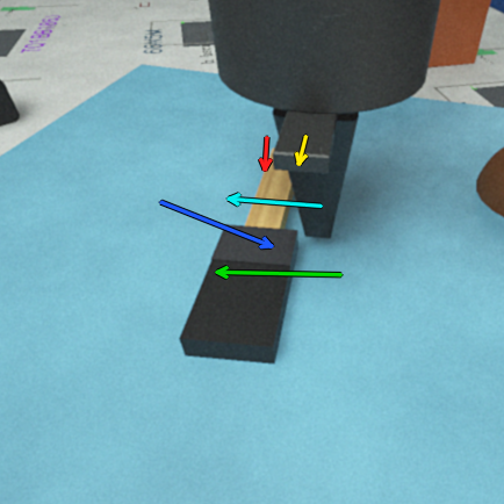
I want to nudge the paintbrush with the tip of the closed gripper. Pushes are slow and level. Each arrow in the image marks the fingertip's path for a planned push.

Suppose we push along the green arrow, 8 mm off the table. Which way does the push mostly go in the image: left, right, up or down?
left

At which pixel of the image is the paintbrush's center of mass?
(260, 241)

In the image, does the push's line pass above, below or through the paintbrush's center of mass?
Below it

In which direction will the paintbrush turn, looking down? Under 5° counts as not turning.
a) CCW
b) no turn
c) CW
c
